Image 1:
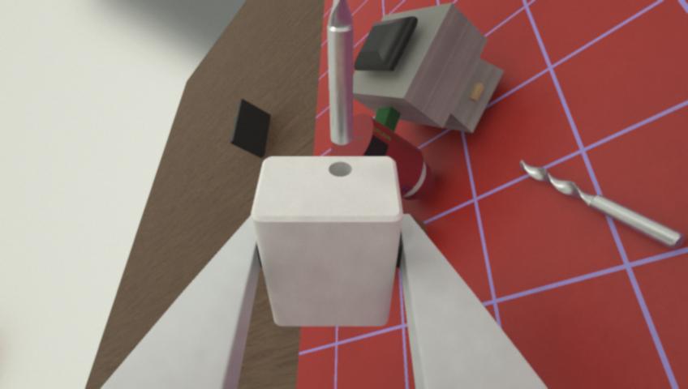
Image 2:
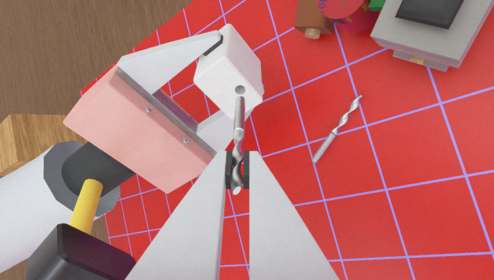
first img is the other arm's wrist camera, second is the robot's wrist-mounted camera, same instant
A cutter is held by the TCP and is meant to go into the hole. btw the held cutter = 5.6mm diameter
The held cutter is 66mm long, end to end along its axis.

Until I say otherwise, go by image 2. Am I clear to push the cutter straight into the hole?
Yes. It's lined up and straight, so guide it straight in.
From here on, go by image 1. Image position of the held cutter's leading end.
(341, 139)
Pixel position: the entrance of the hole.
(340, 169)
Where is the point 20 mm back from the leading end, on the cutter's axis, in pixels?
(340, 67)
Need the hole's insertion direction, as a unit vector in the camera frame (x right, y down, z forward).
[0.00, 0.73, 0.68]
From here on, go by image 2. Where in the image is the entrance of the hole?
(240, 89)
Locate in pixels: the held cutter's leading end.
(240, 99)
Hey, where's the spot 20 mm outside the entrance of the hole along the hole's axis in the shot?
(239, 109)
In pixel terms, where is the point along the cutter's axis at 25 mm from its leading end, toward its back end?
(239, 127)
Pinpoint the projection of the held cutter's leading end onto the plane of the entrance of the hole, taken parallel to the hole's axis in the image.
(240, 90)
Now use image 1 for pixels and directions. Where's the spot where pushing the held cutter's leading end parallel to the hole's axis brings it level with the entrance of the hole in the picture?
(341, 169)
